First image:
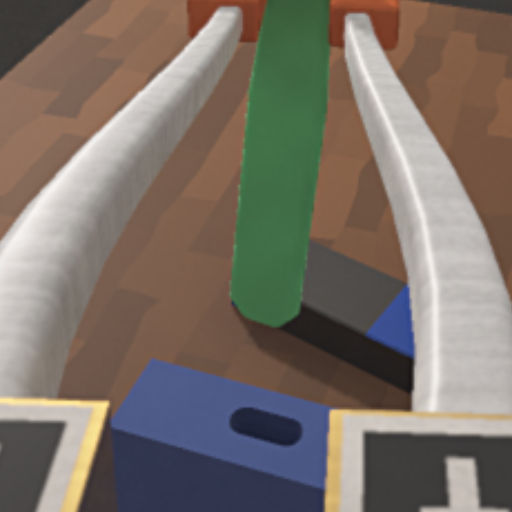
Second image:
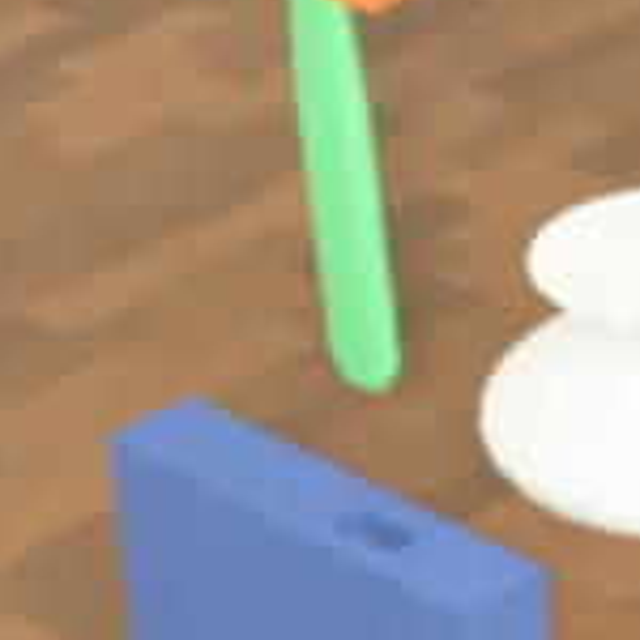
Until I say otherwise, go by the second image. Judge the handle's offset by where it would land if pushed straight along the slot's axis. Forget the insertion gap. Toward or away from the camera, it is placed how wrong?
Too much toward the camera
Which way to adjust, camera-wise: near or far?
Far.
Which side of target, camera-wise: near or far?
Near.
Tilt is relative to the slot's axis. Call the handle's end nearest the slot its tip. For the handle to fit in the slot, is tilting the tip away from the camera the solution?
Yes
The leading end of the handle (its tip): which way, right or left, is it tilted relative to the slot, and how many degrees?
Right, 3°
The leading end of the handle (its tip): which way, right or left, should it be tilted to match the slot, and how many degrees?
Left, 3°
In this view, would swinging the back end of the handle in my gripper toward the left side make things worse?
Yes
